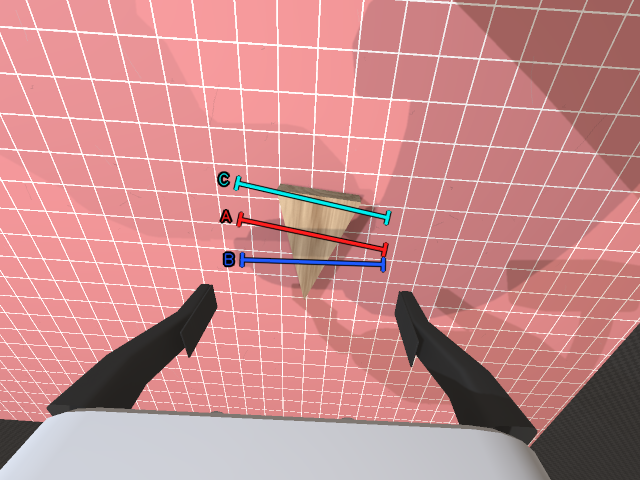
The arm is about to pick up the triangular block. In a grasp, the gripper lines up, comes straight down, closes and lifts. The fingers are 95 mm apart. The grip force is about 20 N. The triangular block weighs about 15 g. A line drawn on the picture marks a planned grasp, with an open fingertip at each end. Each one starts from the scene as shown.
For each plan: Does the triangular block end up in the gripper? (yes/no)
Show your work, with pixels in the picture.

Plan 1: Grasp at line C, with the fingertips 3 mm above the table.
Open fingertips: (237, 183) and (387, 217)
Way in: clear.
The fingers overlap it by 10 mm from their tips.
Width at the pads: 47 mm
Once gripped, the pads press on it about 5° from head-on.
Weight: about 15 g
Center of mass: (313, 231), 21 mm horizontally from the middle of where it's gripped
The pads can hold that.
Answer: yes

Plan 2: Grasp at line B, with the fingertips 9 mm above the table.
Open fingertips: (242, 259) and (383, 264)
Way in: clear.
The fingers overlap it by 4 mm from their tips.
Width at the pads: 23 mm
Once gripped, the pads press on it about 15° from head-on.
Weight: about 15 g
Center of mass: (313, 231), 21 mm horizontally from the middle of where it's gripped
The pads can hold that.
Answer: yes
